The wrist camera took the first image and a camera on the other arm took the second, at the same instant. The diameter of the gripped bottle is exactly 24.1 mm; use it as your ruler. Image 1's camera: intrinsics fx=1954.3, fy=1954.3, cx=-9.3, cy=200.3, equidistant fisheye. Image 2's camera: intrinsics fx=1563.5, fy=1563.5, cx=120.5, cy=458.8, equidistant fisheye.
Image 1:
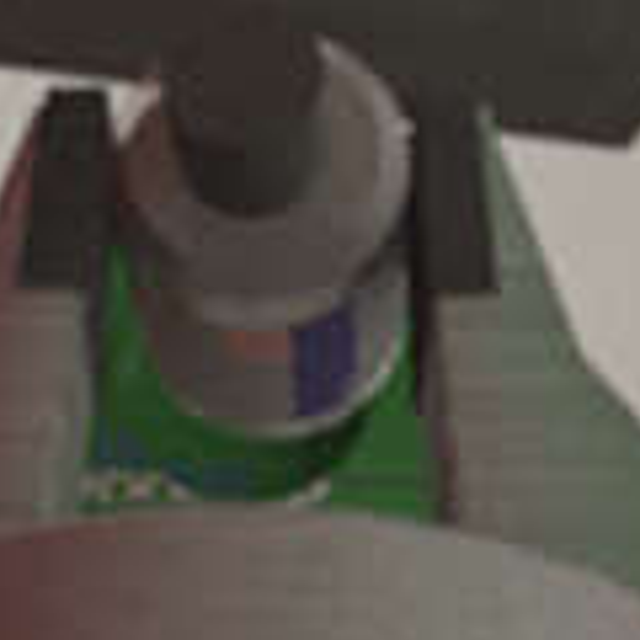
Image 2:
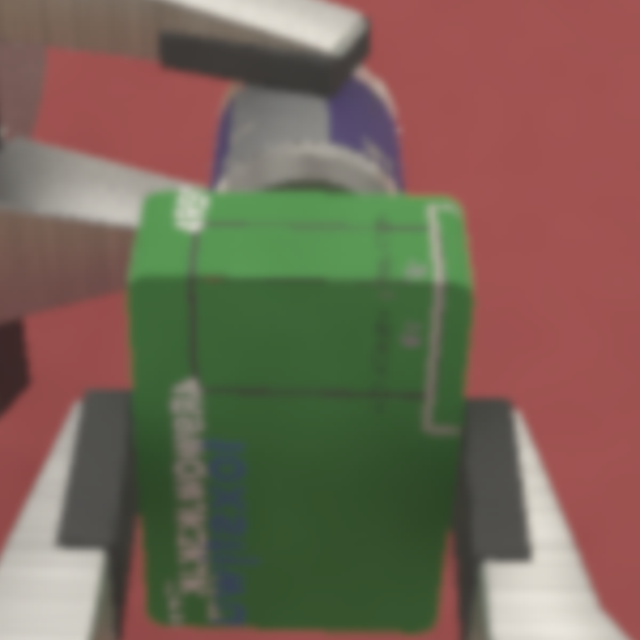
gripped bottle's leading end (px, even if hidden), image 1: (273, 322)
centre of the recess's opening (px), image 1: (246, 384)
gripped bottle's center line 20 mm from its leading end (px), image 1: (263, 231)
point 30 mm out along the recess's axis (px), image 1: (246, 261)
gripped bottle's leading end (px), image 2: (306, 255)
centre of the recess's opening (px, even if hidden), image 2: (299, 351)
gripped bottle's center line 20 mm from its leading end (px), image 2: (307, 175)
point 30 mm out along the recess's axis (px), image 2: (302, 205)
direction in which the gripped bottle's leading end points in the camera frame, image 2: [-0.10, 0.61, -0.78]
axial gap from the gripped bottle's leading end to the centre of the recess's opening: 15 mm
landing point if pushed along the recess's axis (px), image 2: (305, 332)
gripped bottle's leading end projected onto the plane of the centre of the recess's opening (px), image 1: (271, 379)
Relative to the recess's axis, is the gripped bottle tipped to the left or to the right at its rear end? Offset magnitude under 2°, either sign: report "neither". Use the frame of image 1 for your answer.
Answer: left
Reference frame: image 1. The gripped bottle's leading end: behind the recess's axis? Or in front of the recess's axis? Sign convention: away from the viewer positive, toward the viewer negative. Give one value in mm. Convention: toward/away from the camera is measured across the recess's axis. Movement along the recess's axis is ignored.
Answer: 1
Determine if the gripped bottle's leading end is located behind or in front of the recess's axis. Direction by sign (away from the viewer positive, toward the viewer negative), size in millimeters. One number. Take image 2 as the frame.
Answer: -3
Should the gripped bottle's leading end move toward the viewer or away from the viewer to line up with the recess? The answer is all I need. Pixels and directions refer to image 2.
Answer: away
